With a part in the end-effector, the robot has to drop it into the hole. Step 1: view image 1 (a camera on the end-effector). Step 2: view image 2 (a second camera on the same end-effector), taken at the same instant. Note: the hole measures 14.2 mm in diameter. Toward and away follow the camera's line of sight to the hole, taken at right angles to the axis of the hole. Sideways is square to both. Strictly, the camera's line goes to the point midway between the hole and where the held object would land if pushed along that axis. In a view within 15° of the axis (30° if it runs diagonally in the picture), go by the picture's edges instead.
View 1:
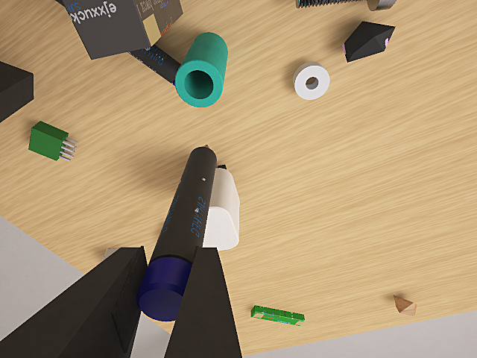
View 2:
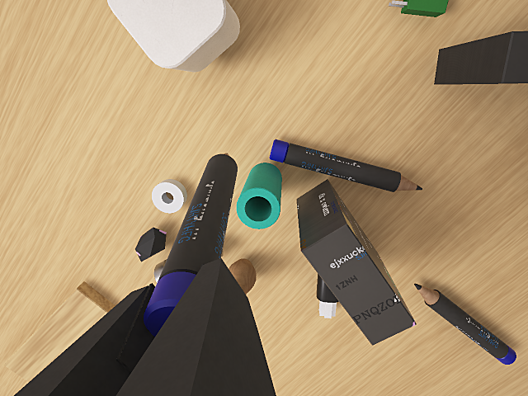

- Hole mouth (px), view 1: (198, 85)
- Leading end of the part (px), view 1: (206, 145)
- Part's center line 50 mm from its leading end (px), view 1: (193, 193)
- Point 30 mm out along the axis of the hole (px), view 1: (189, 112)
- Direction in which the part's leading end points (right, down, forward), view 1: [0.00, -0.48, 0.88]
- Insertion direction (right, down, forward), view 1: [0.01, -0.62, 0.78]
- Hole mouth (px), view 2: (258, 209)
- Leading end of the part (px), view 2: (226, 154)
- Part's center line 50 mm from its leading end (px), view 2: (211, 204)
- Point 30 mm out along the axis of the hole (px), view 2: (252, 234)
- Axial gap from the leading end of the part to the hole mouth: 2.0 mm
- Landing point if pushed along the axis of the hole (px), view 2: (227, 153)
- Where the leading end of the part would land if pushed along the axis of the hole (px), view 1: (207, 144)
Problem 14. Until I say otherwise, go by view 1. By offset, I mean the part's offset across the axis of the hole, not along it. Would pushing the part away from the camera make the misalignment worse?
Yes
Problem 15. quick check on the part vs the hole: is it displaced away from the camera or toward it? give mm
away from the camera, 30.9 mm
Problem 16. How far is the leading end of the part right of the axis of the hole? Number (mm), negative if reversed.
11.1
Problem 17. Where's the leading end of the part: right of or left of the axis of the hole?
Right
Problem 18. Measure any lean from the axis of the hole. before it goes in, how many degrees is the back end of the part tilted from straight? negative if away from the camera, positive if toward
+10°
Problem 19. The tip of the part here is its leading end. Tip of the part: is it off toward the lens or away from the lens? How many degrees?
Away from the lens, 10°
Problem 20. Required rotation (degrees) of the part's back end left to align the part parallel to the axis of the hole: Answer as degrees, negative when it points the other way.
-2
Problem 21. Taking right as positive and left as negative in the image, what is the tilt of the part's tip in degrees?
2°
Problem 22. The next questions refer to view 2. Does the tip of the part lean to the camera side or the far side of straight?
It leans to the camera side, by 7°.
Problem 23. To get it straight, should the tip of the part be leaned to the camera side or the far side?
Lean it 7° to the far side.
